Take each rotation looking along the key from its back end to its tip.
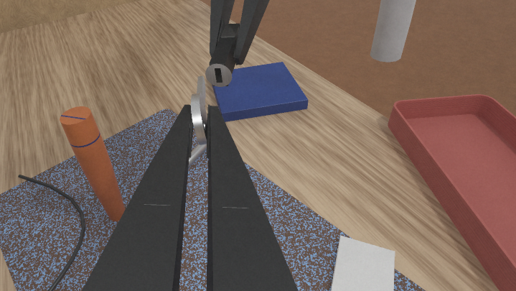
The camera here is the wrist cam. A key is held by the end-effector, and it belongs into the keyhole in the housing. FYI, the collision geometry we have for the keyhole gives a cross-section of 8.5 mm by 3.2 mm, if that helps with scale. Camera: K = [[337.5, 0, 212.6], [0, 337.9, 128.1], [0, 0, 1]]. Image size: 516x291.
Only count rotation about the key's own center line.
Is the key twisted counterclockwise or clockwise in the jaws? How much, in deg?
Counterclockwise, 13.9 degrees
